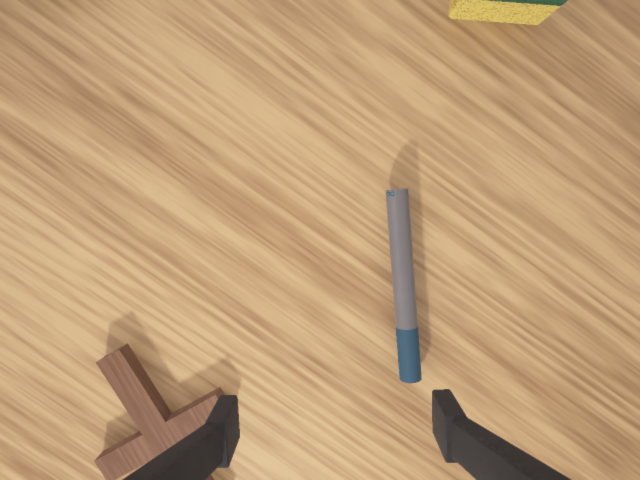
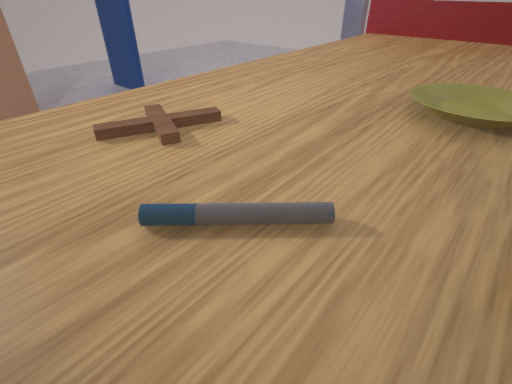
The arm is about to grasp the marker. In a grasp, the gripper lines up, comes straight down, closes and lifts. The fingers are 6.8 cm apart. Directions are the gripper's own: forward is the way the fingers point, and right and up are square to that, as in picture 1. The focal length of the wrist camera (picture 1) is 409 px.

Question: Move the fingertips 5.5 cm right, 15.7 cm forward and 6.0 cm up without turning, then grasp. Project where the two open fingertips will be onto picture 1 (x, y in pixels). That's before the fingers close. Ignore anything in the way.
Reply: [359, 216] and [454, 212]

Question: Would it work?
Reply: Yes.
